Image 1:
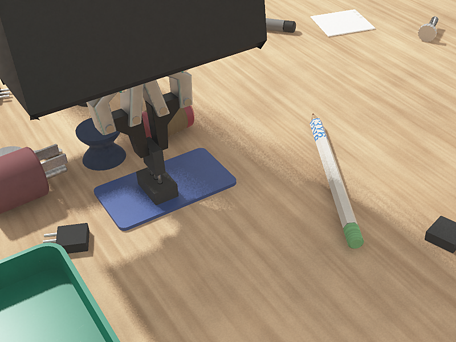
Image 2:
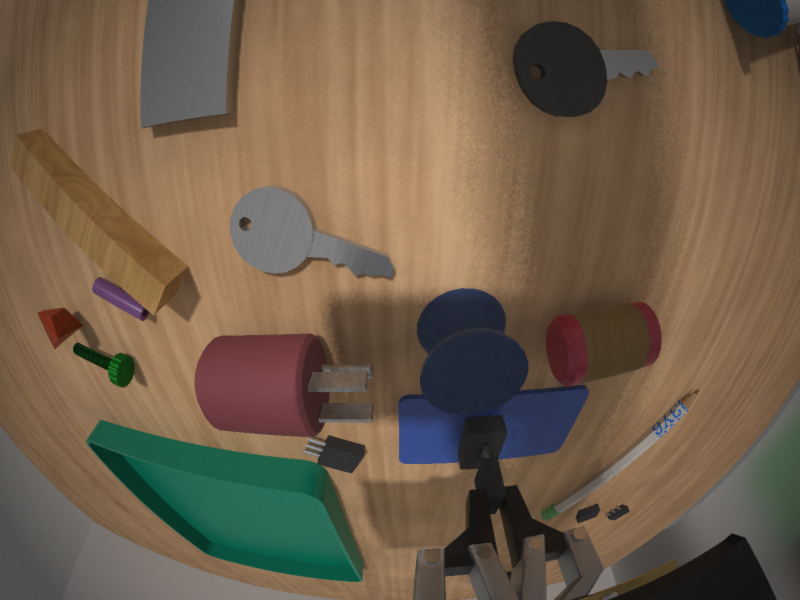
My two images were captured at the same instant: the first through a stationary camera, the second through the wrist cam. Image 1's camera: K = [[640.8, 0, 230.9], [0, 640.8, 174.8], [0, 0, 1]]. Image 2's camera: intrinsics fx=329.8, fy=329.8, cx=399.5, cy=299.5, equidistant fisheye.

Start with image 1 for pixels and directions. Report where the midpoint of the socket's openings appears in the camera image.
[156, 178]

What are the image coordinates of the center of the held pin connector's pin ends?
[156, 178]

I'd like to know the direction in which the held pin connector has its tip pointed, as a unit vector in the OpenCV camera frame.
[0.05, 0.79, 0.61]

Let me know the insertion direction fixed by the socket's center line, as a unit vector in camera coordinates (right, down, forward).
[0.04, 0.79, 0.61]

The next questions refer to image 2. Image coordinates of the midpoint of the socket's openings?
[482, 452]

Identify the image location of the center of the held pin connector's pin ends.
[482, 452]

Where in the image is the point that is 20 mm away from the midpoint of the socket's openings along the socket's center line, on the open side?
[491, 496]

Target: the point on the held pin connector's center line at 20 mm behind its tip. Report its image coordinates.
[490, 497]

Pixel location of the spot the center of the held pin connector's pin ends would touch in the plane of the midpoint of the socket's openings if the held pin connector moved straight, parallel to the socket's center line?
[482, 452]

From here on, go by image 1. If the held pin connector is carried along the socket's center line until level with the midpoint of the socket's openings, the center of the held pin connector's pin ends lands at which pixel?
[156, 178]

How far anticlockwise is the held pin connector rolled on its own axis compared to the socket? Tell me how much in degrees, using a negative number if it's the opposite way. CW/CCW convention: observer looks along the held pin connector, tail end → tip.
0

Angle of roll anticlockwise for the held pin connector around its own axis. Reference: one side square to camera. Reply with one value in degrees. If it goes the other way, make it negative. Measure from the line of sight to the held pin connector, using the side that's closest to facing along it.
21

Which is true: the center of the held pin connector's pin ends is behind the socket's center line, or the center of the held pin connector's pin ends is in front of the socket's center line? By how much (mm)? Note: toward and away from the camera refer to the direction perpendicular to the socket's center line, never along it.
0 mm
